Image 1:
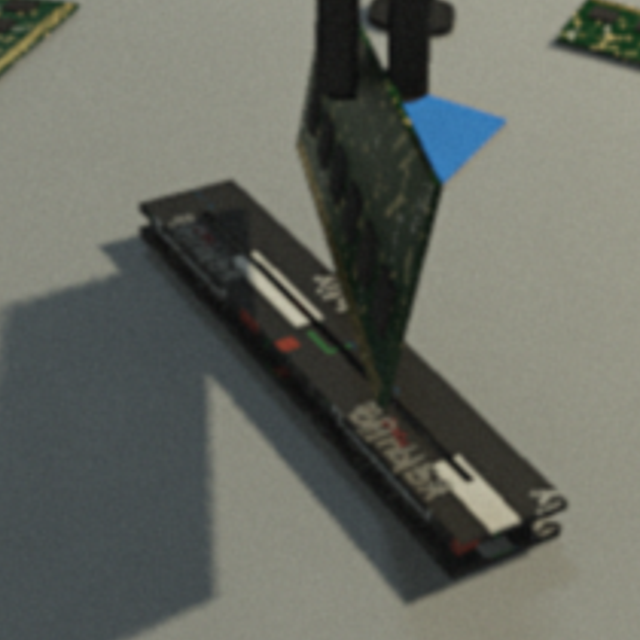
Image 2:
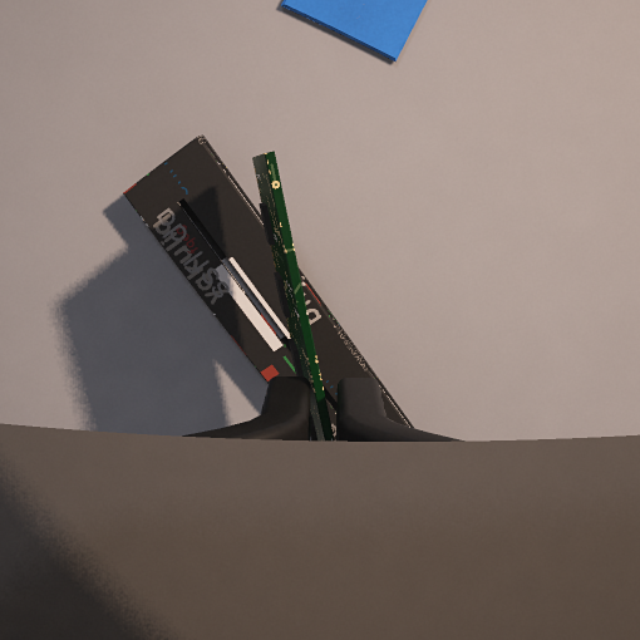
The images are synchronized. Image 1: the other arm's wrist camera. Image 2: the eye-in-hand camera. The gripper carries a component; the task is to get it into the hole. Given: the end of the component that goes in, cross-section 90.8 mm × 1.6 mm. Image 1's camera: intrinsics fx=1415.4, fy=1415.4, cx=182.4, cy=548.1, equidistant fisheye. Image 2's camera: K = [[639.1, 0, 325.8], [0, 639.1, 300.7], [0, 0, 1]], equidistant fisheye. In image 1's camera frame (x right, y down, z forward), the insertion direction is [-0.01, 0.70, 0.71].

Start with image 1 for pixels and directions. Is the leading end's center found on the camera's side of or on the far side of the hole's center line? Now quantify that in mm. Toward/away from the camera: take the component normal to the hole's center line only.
far side, 3.4 mm
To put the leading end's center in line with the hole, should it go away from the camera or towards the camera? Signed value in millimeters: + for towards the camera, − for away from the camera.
3.4
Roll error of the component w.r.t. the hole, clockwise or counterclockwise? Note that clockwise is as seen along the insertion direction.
clockwise
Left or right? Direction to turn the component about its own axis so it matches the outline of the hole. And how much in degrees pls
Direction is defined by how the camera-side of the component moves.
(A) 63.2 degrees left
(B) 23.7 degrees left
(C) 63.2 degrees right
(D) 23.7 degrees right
D
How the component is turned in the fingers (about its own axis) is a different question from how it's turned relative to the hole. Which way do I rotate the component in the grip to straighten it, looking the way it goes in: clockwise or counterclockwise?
clockwise
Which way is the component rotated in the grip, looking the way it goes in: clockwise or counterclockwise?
counterclockwise
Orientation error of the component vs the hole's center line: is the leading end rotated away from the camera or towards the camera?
towards
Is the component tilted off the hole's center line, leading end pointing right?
no
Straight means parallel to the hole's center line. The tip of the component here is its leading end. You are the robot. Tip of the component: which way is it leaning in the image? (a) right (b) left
b
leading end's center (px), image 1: (334, 258)
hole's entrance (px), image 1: (322, 330)
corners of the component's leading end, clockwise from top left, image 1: (296, 152), (304, 152), (383, 401), (373, 400)
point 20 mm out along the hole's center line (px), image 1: (330, 237)
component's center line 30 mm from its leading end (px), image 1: (367, 105)
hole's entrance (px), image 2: (294, 353)
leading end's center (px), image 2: (298, 360)
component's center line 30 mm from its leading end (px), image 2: (319, 410)
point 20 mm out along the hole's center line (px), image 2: (294, 386)
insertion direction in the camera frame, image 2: [-0.05, -0.28, 0.96]
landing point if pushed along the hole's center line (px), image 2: (298, 340)
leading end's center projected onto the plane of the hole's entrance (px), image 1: (329, 319)
